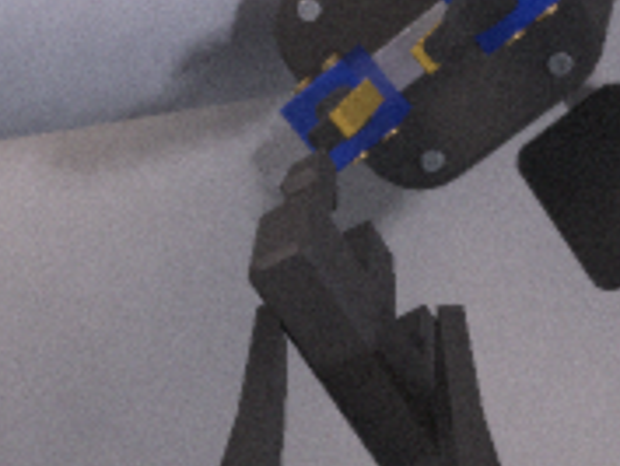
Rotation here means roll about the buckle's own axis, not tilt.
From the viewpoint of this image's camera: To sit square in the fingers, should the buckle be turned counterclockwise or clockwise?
Clockwise

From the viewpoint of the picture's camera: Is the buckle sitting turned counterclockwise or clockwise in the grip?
Counterclockwise

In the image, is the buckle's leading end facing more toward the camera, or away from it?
Away

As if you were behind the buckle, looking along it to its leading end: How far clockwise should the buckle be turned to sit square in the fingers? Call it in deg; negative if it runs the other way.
30

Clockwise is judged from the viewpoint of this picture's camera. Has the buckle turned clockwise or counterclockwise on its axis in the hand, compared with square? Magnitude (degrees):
Counterclockwise, 30 degrees
